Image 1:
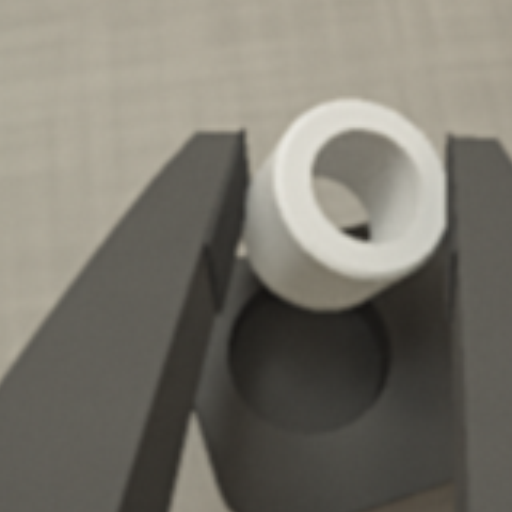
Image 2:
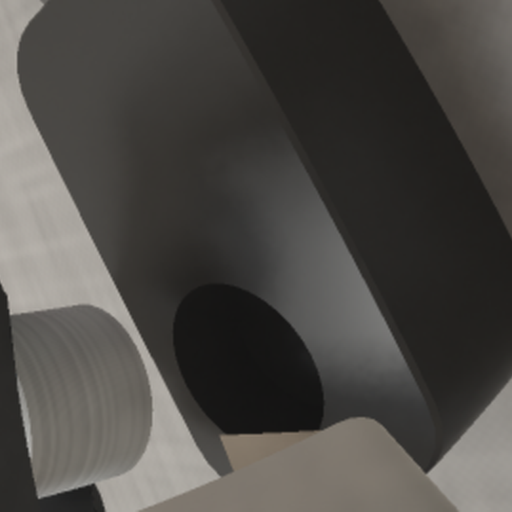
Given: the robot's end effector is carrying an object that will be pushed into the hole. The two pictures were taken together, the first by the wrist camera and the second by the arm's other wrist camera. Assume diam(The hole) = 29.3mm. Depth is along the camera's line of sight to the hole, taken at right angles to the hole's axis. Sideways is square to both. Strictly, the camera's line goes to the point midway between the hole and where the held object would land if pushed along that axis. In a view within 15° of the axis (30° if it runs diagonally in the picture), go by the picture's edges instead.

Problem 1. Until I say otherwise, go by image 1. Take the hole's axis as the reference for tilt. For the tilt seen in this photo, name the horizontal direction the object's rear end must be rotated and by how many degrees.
Left, 16°
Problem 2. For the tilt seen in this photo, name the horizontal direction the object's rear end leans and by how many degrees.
Right, 16°
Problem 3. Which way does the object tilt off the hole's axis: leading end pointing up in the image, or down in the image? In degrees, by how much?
1° up
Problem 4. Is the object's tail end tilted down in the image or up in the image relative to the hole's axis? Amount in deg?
1° down
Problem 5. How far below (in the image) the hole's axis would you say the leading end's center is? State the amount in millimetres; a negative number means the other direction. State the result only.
-18.3
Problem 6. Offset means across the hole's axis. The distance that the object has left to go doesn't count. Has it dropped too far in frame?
No
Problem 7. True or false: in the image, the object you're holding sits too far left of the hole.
False
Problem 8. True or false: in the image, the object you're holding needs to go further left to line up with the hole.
True
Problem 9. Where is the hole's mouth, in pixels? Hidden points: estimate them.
(309, 352)
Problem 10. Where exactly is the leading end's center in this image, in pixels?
(320, 227)
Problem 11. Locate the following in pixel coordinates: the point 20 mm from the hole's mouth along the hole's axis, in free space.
(316, 327)
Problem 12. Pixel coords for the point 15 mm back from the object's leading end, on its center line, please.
(354, 197)
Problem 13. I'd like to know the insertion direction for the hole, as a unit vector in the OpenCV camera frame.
[-0.10, 0.30, 0.95]
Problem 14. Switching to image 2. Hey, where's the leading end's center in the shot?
(92, 391)
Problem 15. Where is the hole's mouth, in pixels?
(243, 372)
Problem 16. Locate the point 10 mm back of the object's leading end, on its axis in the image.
(36, 403)
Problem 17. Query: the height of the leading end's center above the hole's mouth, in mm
13.9
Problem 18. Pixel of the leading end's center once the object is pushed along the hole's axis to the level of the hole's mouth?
(160, 353)
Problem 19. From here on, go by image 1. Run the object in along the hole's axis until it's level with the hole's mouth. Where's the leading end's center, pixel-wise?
(315, 253)
